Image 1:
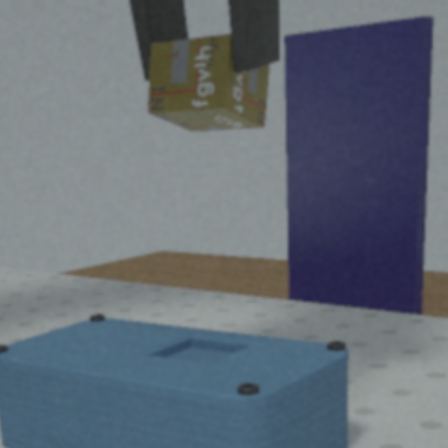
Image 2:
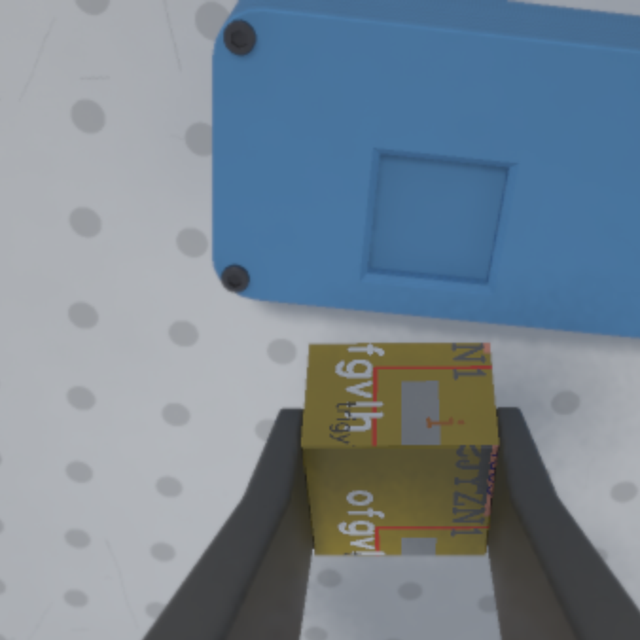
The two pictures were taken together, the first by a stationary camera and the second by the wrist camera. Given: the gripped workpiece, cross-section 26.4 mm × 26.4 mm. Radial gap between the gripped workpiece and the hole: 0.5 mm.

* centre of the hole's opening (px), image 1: (198, 347)
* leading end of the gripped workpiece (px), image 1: (207, 120)
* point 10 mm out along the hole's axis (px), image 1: (196, 318)
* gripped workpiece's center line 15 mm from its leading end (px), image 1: (210, 69)
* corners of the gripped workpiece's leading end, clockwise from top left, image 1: (147, 113), (224, 107), (264, 128), (191, 132)
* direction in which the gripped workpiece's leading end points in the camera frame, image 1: [-0.07, 0.99, 0.15]
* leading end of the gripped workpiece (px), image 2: (399, 402)
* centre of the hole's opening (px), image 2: (436, 225)
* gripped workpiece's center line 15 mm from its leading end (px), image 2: (399, 478)
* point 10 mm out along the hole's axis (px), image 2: (437, 244)
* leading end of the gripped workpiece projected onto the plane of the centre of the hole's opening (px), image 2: (398, 221)
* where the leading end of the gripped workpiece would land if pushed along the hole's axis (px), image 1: (217, 349)
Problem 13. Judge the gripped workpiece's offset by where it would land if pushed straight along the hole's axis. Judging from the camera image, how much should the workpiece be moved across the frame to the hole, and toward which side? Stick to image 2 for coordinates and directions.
8 mm toward the right
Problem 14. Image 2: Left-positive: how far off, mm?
8 mm
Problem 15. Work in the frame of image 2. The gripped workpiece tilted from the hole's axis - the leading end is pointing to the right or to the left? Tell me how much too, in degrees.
1° right
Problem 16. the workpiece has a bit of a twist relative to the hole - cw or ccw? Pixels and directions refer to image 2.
ccw
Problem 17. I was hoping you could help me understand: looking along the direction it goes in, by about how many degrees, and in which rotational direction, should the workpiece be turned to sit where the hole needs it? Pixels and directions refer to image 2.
7° clockwise
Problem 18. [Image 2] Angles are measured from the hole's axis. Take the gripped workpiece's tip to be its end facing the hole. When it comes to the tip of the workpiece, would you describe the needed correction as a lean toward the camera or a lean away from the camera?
Away
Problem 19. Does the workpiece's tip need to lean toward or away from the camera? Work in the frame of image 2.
It needs to lean away from the camera.
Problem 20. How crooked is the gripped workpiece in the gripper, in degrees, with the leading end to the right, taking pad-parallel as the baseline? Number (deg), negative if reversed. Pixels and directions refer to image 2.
0
